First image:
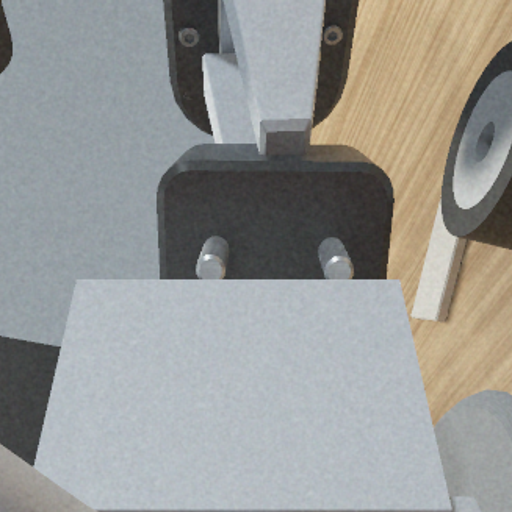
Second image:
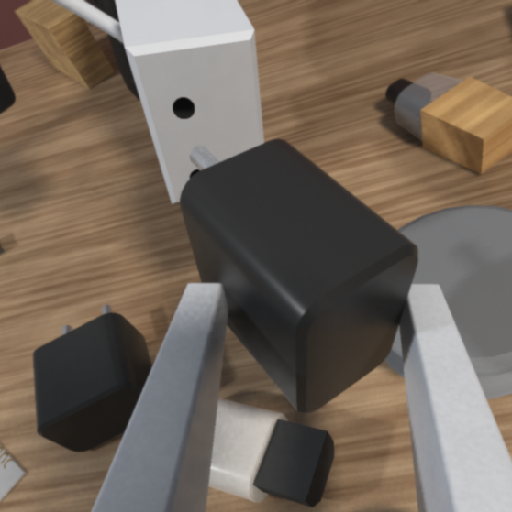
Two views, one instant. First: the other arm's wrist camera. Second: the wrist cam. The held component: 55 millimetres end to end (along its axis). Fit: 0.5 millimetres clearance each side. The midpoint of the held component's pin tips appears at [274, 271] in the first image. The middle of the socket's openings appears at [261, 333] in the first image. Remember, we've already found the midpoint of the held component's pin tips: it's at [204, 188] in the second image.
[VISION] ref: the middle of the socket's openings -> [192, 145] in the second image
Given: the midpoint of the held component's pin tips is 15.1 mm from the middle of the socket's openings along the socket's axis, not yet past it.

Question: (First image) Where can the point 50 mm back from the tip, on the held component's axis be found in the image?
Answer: [271, 218]

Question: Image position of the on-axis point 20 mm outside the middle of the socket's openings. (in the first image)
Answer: [258, 253]

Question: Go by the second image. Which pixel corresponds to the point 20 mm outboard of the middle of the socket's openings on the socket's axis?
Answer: [207, 193]

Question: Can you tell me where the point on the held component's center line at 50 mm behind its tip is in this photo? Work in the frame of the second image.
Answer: [340, 326]

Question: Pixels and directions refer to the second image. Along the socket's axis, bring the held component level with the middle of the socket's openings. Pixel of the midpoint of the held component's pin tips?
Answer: [194, 153]

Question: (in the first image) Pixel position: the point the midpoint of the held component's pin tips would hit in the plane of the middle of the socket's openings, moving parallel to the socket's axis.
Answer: [278, 333]

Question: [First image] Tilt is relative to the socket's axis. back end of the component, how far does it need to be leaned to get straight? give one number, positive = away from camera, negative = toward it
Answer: -20°

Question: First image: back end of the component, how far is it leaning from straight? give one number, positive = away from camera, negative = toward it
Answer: +20°

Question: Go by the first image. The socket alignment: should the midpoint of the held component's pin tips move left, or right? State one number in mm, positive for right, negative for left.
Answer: -2.3

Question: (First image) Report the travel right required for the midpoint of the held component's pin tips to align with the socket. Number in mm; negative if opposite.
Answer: -2.3

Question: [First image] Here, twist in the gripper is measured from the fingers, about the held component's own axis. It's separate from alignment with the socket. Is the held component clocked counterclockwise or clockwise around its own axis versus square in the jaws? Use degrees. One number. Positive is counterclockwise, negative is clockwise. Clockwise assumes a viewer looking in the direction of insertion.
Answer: -1

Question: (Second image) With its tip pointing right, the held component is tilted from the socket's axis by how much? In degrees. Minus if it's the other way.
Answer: -20

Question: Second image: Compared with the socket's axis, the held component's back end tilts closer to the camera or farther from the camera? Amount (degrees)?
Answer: Farther, 3°
